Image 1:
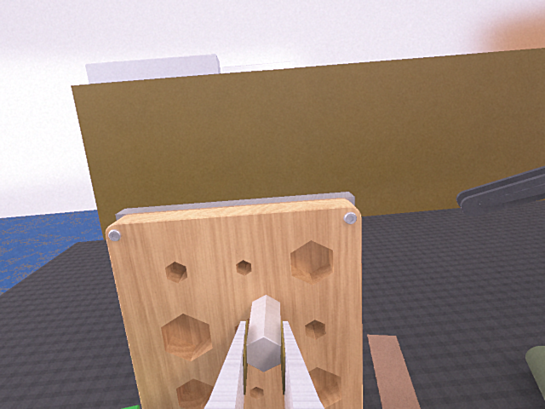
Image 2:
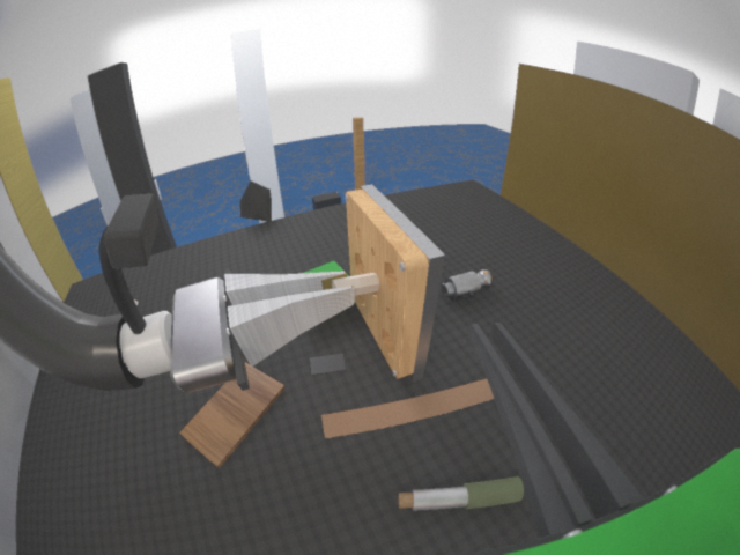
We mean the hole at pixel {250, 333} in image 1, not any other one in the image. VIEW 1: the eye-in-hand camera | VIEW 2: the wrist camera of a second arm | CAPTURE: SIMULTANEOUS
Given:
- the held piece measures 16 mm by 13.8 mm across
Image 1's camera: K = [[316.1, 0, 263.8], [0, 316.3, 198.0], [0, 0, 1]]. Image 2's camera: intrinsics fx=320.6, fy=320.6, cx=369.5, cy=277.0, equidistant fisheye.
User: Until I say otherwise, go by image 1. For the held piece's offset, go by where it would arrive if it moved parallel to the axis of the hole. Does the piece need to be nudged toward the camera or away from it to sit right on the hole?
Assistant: Away from it

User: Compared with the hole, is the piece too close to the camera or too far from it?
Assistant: Too close

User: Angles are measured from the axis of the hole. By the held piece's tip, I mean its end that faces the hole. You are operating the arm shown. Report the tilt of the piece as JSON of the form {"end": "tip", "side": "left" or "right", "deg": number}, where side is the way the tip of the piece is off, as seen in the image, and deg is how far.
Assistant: {"end": "tip", "side": "right", "deg": 1.6}

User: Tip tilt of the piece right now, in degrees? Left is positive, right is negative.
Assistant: -1.6°

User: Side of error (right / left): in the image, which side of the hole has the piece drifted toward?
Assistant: Right

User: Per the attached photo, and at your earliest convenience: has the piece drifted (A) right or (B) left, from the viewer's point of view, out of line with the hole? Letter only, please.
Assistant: A

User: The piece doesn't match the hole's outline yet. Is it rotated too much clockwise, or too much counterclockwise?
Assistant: It's rotated too much clockwise.

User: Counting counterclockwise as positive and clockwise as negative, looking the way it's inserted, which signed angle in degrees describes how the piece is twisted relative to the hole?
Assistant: -4.6°

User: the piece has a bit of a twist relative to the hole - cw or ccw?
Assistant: cw

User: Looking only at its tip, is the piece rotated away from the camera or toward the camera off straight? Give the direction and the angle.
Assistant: Away from the camera, 4.2°

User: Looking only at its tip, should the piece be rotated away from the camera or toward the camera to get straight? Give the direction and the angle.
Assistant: Toward the camera, 4.2°
